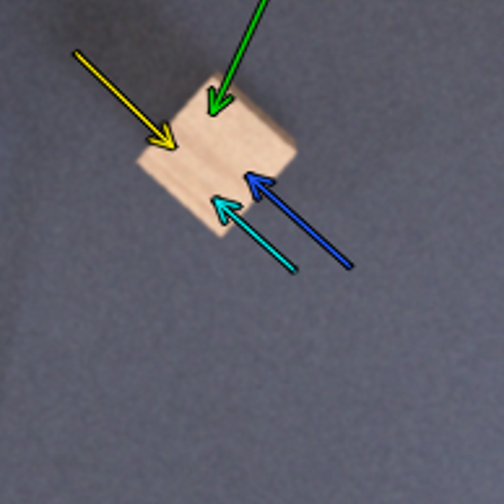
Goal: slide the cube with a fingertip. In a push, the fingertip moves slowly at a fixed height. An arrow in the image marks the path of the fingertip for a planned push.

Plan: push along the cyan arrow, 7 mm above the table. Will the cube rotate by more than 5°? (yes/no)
yes
